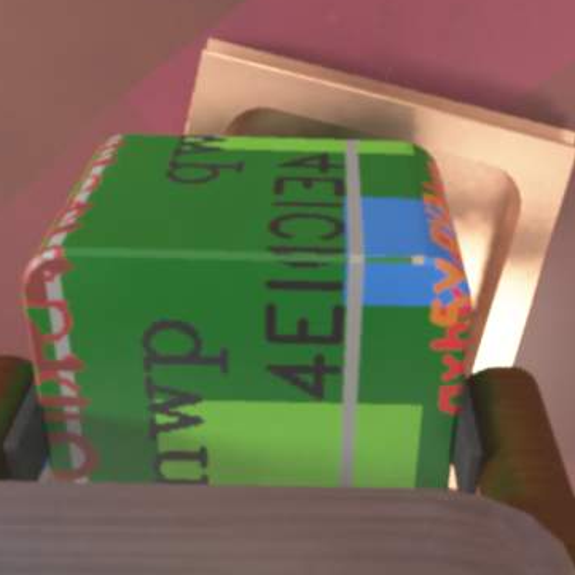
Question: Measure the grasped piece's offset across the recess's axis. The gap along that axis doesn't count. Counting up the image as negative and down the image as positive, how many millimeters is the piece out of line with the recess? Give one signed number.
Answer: -3.7 mm
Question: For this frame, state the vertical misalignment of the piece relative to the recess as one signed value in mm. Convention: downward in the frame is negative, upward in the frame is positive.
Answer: +3.7 mm
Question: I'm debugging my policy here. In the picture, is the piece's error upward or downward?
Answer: Upward
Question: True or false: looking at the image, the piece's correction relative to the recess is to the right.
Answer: True
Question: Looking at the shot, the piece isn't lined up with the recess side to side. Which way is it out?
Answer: Left
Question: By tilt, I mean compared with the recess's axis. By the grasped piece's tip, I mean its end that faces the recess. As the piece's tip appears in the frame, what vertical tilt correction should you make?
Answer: Tip tilted down
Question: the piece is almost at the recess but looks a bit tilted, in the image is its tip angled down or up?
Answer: its tip is angled up.
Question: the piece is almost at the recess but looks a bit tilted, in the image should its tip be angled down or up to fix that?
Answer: its tip should be angled down.
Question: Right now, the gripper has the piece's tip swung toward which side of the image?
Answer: Left
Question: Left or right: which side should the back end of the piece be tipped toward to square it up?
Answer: Left
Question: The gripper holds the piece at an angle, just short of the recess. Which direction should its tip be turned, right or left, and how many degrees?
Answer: Right, 3 degrees
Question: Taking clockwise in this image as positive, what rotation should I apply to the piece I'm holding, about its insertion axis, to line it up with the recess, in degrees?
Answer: +12°
